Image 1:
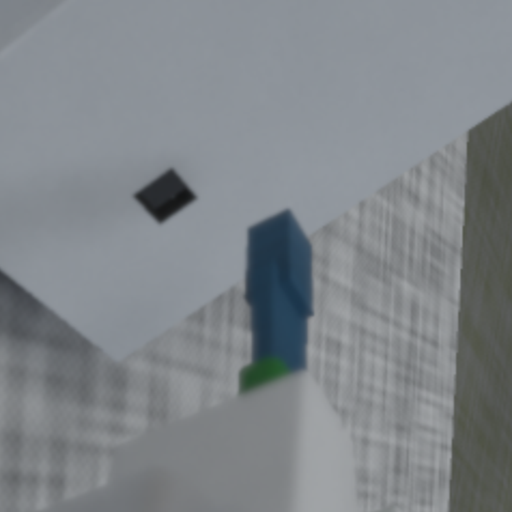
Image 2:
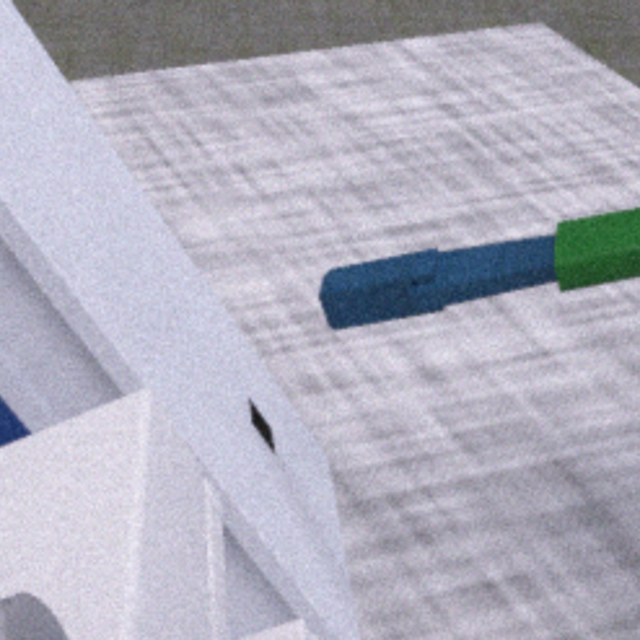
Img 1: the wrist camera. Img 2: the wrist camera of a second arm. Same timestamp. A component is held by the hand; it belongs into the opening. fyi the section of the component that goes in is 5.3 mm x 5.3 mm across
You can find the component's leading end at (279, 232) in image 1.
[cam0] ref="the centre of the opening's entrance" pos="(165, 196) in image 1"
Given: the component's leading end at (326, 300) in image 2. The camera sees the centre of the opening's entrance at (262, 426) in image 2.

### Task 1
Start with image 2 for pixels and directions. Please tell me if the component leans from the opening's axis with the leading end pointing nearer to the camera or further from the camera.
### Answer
further
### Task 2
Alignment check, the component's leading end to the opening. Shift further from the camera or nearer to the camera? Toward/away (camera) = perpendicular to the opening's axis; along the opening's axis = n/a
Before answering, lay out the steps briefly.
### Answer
Image 2: leading end at (326, 300), opening at (262, 426)
Image 1: leading end at (279, 232), opening at (165, 196)
Let g be the gap along the axis, d the offset away from image 2's camera, and s the offset downward in image 2
s ≈ -9.9 mm
In image 2 it looks 13.7 mm out along the axis: 0.97 g + 0.23 d + 0.01 s = 13.7
In image 1 it looks 8.0 mm out along the axis: 0.64 g + 0.75 d - 0.18 s = 8.0
Solving: g = 15.4 mm, d = -4.8 mm
So: further
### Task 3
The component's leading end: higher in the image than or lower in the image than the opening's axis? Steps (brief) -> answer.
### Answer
Leading end at (326, 300), opening at (262, 426)
Gap along the axis ≈ 15.2 mm
Pushed straight in, it lands at (217, 360)
Its miss has a component of 78.8 px toward the top of the picture
Scale that way ≈ 7.96 px/mm
Offset = 78.8 / 7.96 = 9.9 mm
So: higher
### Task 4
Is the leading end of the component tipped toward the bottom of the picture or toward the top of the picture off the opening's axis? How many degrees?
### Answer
18° up
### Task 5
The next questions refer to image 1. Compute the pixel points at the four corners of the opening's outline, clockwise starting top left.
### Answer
(134, 195), (171, 169), (195, 198), (160, 222)
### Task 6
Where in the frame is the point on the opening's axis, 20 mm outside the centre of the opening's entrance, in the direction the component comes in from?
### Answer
(207, 307)
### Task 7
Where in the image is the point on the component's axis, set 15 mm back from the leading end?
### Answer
(279, 313)
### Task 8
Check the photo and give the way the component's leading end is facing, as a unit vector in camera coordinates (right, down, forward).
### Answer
[0.00, -0.75, 0.66]
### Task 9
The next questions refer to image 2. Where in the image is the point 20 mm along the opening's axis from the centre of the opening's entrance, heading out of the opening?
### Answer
(403, 351)
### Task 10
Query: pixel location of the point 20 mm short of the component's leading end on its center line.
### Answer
(492, 269)
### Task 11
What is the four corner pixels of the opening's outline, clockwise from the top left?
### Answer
(249, 399), (271, 429), (274, 453), (252, 423)
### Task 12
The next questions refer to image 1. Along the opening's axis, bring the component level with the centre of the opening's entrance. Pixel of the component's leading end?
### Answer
(242, 151)
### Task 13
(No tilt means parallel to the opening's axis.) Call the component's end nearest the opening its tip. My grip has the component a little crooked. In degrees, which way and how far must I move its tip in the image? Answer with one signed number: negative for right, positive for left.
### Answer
15°
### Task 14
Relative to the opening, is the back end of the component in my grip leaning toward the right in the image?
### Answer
No
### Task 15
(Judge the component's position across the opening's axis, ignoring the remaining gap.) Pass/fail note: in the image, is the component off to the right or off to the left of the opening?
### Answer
Off to the right
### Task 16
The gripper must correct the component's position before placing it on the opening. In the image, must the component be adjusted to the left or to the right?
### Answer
To the left
